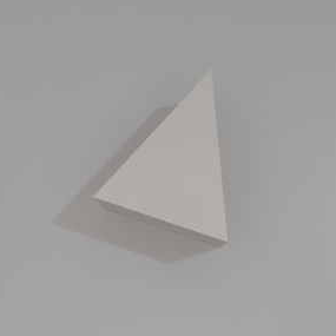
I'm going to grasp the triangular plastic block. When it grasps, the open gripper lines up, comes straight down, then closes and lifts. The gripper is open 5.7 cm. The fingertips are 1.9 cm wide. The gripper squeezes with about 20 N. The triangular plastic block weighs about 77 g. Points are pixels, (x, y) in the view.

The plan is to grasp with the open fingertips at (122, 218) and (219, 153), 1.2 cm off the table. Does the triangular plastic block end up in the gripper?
No.
